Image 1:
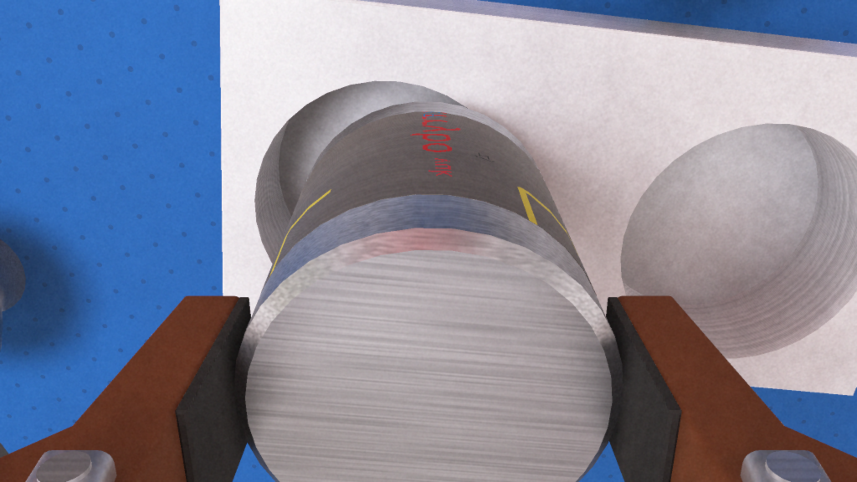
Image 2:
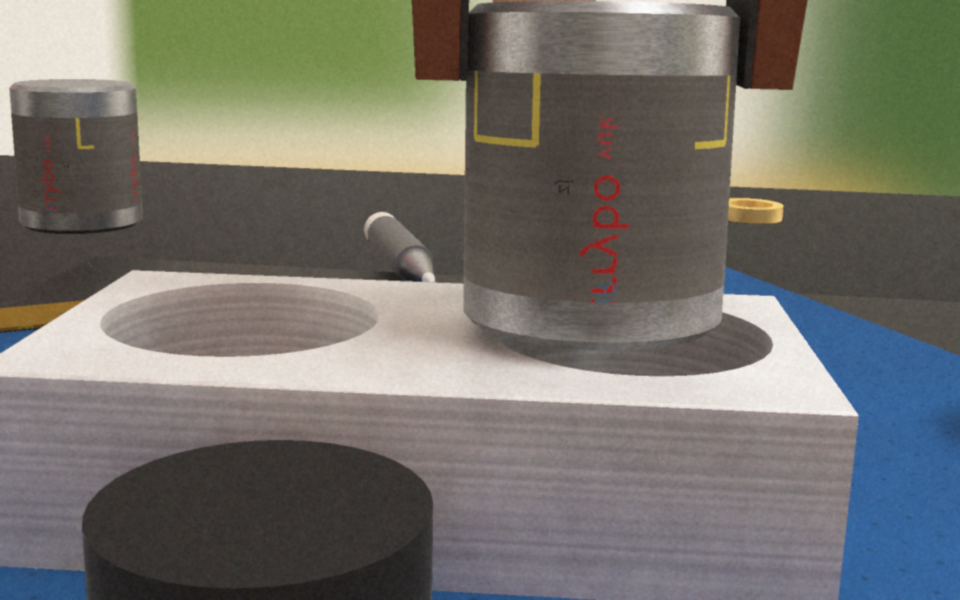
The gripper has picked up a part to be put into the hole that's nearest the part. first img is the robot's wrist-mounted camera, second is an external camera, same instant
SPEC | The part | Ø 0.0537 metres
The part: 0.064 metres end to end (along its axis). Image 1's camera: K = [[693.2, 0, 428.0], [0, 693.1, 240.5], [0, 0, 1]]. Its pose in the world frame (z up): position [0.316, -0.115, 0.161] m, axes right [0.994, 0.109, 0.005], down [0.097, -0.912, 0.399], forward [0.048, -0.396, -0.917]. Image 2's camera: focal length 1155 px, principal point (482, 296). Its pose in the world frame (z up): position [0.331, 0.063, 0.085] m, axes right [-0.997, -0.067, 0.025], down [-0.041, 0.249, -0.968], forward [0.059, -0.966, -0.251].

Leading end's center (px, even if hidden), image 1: (425, 220)
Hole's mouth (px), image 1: (387, 213)
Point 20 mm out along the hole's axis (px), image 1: (382, 250)
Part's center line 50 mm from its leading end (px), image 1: (428, 353)
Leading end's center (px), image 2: (590, 319)
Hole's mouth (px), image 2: (630, 332)
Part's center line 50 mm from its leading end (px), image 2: (599, 77)
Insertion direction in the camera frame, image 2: [-0.02, 0.97, 0.25]
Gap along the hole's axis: 2.4 mm
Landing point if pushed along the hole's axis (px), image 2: (590, 330)
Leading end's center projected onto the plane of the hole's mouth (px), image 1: (425, 215)
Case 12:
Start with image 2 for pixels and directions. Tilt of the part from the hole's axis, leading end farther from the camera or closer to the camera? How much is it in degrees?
Closer, 2°
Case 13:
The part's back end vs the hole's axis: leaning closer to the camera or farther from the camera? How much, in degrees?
Farther, 2°
